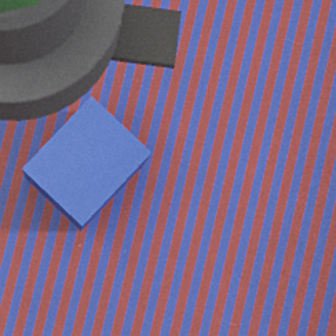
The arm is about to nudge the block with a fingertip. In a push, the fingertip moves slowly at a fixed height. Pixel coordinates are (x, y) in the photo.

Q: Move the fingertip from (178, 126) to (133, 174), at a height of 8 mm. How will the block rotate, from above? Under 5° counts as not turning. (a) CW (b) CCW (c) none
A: a
